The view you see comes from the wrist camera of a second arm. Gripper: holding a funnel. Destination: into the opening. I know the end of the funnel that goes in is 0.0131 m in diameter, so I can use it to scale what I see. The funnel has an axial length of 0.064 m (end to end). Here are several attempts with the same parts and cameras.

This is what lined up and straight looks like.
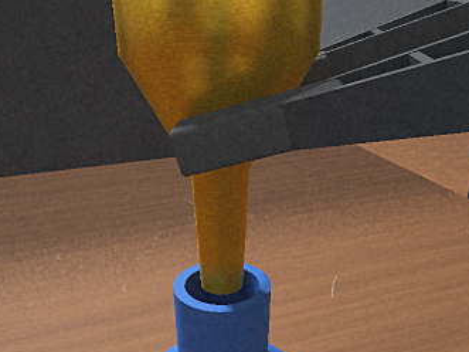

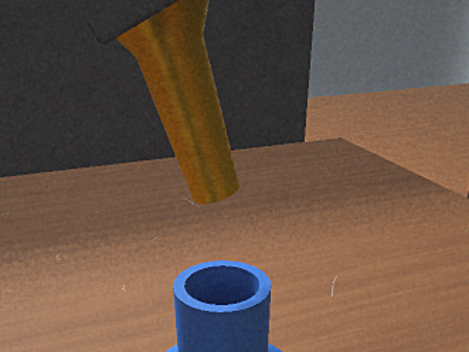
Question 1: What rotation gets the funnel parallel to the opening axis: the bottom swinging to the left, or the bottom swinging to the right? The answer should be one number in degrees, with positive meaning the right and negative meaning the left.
-16

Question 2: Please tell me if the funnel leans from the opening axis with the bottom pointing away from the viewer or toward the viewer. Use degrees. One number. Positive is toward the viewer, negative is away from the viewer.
-1

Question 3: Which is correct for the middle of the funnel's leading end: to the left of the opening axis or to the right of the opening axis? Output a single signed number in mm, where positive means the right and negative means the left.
-1.0
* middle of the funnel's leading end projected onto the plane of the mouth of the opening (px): (218, 294)

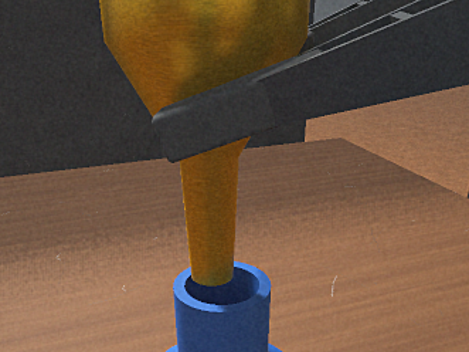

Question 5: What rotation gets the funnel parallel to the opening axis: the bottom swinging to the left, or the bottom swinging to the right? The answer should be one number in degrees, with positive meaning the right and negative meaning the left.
0

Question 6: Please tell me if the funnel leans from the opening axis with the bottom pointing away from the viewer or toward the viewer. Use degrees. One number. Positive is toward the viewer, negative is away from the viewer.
0

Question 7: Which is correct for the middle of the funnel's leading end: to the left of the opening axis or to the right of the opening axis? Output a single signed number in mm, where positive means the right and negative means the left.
-2.4
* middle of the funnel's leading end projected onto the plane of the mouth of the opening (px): (212, 283)

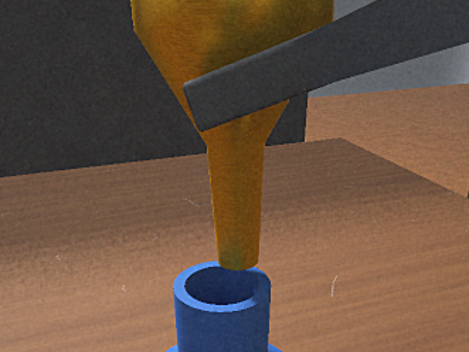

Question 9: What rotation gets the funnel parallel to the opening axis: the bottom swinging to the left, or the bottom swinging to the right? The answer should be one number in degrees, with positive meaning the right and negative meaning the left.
-1

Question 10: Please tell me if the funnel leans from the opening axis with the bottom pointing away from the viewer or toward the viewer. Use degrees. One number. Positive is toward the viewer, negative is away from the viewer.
-1

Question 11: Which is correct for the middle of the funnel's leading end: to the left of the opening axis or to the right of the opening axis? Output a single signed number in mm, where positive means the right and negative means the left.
4.1
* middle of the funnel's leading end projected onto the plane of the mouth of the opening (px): (238, 274)

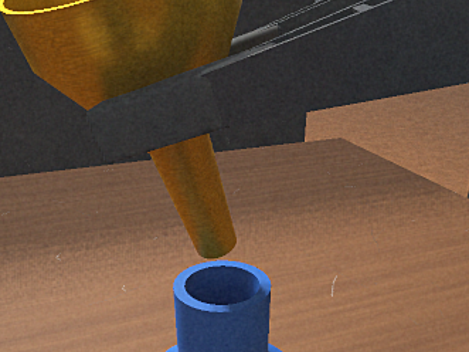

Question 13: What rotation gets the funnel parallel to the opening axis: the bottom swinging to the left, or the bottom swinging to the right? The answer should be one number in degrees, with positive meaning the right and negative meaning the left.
-14

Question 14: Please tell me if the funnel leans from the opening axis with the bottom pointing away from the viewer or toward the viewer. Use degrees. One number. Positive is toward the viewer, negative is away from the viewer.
-15

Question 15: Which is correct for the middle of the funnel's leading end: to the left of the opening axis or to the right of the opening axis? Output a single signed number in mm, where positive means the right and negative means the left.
-1.3
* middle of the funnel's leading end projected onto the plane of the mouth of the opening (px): (217, 275)

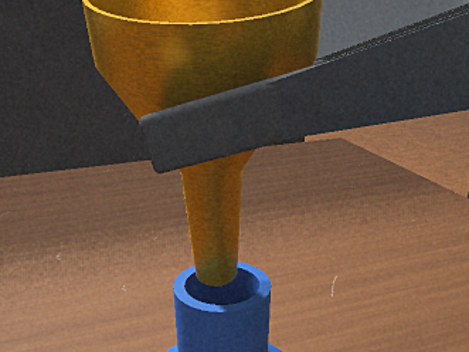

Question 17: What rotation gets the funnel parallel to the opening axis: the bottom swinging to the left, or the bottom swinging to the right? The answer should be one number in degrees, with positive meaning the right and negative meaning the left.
-1

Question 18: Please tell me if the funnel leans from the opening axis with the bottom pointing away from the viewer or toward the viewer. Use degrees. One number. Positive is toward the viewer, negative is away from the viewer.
-13

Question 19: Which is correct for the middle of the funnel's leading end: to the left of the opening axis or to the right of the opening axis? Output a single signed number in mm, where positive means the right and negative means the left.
-1.4
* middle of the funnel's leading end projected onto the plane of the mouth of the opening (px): (216, 281)

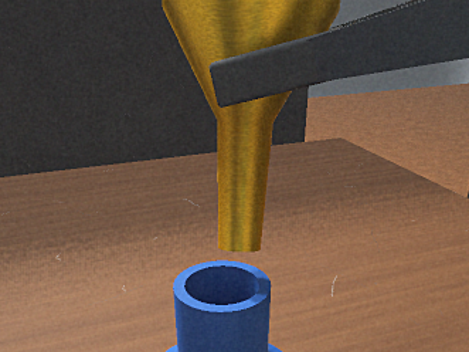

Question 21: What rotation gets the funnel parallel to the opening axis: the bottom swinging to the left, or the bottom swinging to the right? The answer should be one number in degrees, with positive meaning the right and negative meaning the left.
2

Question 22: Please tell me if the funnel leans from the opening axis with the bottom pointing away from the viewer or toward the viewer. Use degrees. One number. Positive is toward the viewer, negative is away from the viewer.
17

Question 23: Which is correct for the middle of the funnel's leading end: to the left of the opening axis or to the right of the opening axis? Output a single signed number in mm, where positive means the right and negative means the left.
4.4
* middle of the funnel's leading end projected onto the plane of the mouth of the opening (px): (239, 277)
